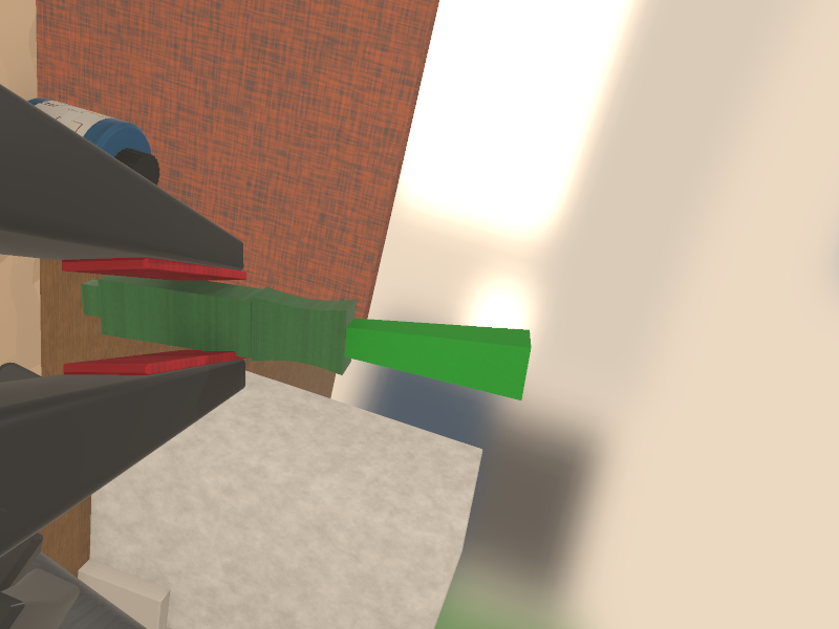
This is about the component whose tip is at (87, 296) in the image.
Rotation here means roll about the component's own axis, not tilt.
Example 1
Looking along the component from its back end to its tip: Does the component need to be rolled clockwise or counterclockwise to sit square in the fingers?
clockwise
